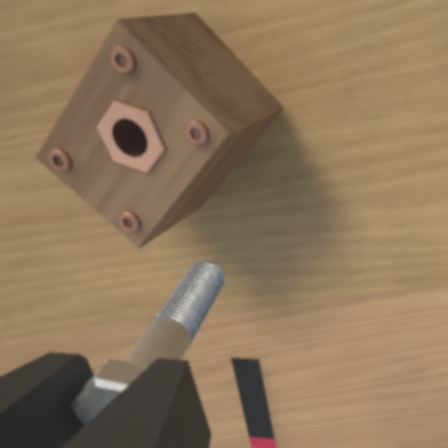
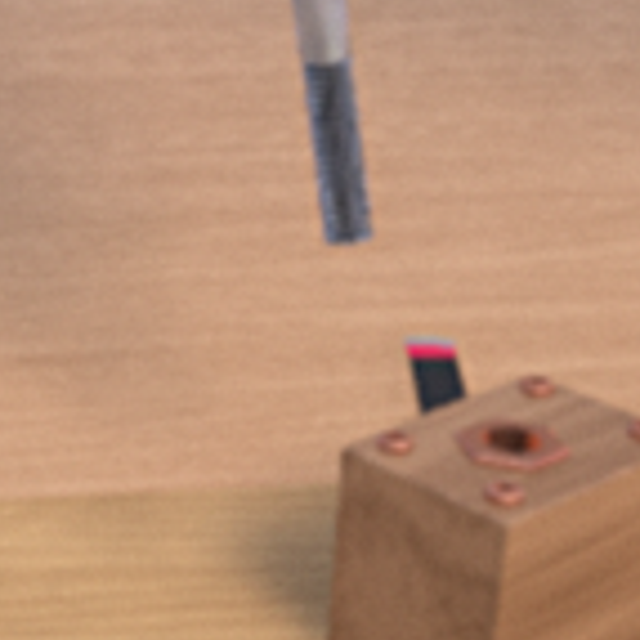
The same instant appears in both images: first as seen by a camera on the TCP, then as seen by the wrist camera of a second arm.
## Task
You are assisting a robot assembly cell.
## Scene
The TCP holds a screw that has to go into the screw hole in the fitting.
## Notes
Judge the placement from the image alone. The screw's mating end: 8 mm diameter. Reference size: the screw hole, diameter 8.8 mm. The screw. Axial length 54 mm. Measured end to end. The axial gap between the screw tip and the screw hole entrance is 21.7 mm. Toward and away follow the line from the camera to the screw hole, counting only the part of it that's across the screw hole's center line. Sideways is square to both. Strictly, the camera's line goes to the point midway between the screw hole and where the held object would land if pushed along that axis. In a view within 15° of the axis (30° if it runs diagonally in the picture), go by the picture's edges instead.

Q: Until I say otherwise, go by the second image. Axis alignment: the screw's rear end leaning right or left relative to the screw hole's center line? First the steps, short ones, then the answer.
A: Leading end at (349, 238)
30 mm back along its center line: (324, 44)
If it were straight, that would be at (362, 41)
The difference has a component of 38.2 px left
At about 6.86 px/mm, that's 38.2 / 6.86 = 5.6 mm
Its rear end leans asin(5.6 / 30) = 11° that way, so its leading end points right
=> left

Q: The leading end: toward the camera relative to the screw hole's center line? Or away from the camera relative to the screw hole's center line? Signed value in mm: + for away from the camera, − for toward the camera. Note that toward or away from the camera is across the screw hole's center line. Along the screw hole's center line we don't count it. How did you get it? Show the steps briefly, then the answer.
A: The second image: leading end at (349, 238), screw hole at (512, 440)
The first image: leading end at (207, 276), screw hole at (129, 138)
Let g be the gap along the axis, d the offset away from the second image's camera, and s the offset to the right in the second image
s ≈ -27.0 mm
In the second image it looks 28.1 mm out along the axis: 0.91 g + 0.42 d + 0.03 s = 28.1
In the first image it looks 30.9 mm across the axis (down is positive): 0.9 d - 0.43 s = 30.9
Solving: g = 21.9 mm, d = 21.4 mm
=> 21.4

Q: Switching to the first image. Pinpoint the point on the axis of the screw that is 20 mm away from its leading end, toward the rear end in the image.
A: (181, 316)

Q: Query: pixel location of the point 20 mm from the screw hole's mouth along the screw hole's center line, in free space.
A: (77, 158)

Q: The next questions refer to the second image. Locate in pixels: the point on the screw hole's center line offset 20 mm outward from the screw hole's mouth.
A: (528, 312)

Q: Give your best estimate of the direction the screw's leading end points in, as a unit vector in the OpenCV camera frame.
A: [0.17, 0.88, 0.45]

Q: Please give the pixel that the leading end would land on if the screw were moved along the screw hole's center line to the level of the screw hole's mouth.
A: (340, 368)

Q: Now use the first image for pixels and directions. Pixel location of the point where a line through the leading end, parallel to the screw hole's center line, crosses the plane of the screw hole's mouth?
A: (245, 242)

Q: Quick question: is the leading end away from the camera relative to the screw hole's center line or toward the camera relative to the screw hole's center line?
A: toward
